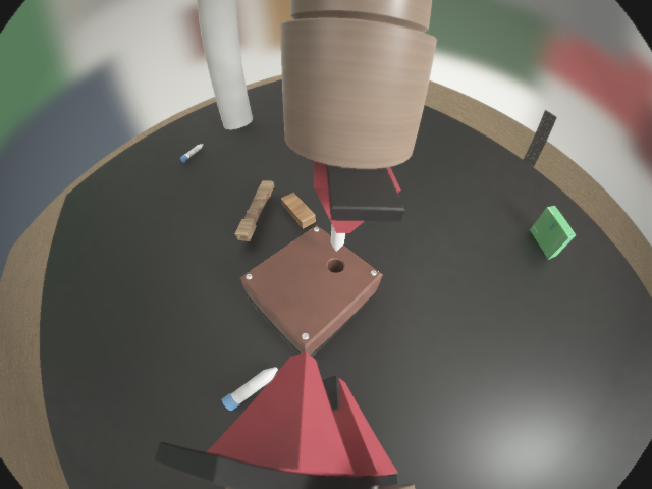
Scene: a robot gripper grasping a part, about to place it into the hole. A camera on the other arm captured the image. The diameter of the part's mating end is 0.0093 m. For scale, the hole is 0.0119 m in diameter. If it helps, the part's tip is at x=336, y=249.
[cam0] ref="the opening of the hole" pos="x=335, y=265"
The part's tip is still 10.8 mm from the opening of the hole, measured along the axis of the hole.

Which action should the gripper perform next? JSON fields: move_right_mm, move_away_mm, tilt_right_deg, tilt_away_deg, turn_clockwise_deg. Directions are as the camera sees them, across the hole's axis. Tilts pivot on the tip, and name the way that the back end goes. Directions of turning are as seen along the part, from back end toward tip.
{"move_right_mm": 0.8, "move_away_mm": -5.6, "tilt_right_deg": 0, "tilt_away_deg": 0, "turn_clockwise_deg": 0}
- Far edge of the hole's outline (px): x=336, y=258
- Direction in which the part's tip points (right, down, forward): [-0.02, 0.65, 0.76]
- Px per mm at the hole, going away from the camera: 1.1
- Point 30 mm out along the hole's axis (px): x=339, y=237
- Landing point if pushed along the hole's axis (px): x=335, y=259
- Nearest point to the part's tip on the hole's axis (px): x=336, y=256
